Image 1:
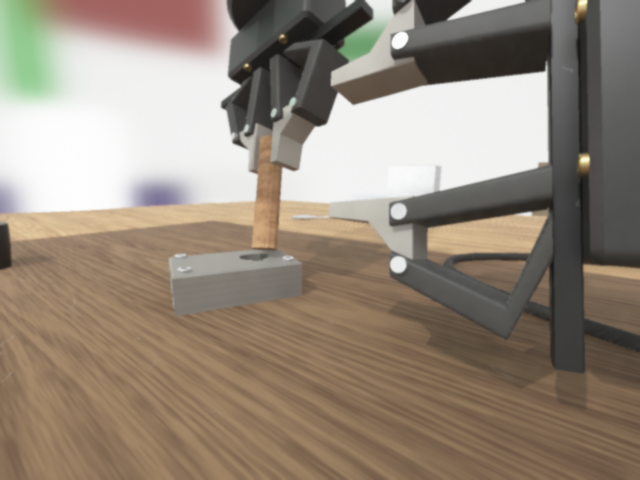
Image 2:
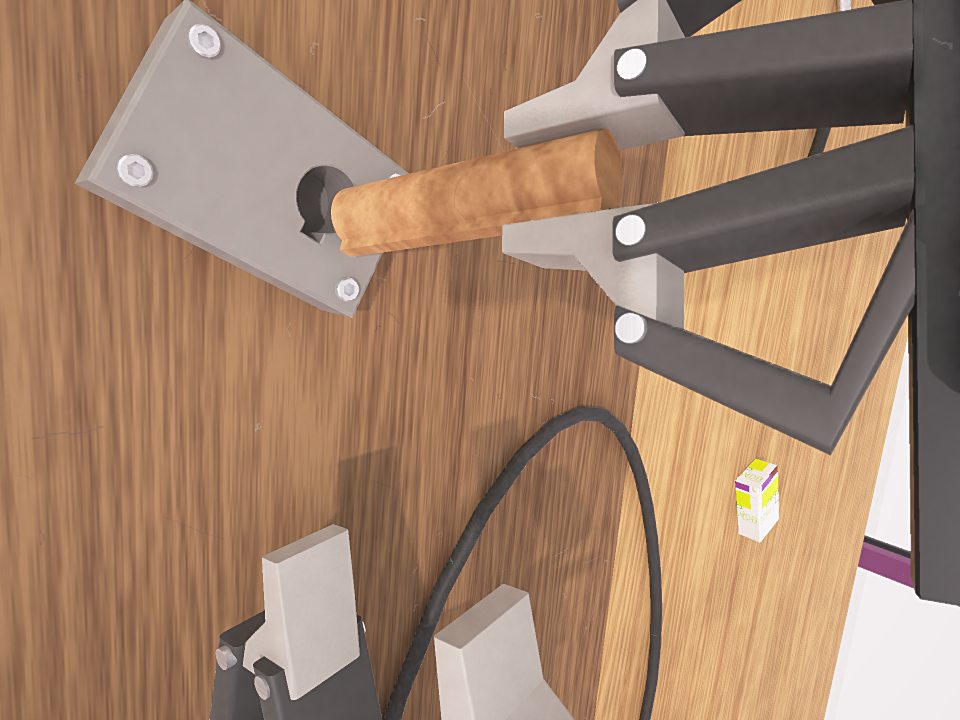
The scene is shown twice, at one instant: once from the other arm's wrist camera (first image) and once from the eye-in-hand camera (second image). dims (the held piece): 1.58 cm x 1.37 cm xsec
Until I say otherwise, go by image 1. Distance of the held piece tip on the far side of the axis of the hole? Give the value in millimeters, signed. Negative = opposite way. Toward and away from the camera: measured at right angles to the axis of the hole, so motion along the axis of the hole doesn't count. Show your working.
Image 1: tip at (264, 249), hole at (254, 256)
Image 2: tip at (353, 218), hole at (329, 200)
Let g be the gap along the axis, d the offset away from image 1's camera, and s the offset to the right in image 1
s ≈ 5.7 mm
In image 1 it looks 3.8 mm out along the axis: 0.97 g + 0.23 d = 3.8
In image 2 it looks 4.3 mm across the axis (down is positive): -0.64 d + 0.76 s = 4.3
Solving: g = 3.9 mm, d = 0.1 mm
=> 0.1
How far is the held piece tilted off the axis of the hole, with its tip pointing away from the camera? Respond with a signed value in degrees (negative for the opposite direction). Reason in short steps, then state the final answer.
If it were straight, the held piece would be seen about 78° from end-on
It's seen about 96° from end-on
Its back end leans 96 - 78 = 18° farther from the camera, so its tip points closer to the camera
=> -18
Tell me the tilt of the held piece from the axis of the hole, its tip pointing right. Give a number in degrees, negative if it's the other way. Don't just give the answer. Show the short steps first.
Tip at (264, 249)
30 mm back along its center line: (268, 195)
If it were straight, that would be at (263, 193)
The difference has a component of 5.6 px right
At about 1.87 px/mm, that's 5.6 / 1.87 = 3.0 mm
Its back end leans asin(3.0 / 30) = 6° that way, so its tip points left
=> -6
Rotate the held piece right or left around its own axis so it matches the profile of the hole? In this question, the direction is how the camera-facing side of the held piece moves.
Left
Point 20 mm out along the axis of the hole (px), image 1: (252, 219)
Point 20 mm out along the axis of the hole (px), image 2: (373, 198)
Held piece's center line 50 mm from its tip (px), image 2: (545, 181)
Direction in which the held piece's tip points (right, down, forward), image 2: [-0.84, 0.01, 0.54]
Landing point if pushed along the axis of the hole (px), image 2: (345, 218)
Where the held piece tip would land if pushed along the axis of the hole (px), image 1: (264, 256)
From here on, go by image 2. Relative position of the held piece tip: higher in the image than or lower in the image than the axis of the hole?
Lower
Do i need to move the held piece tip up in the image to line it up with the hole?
Yes
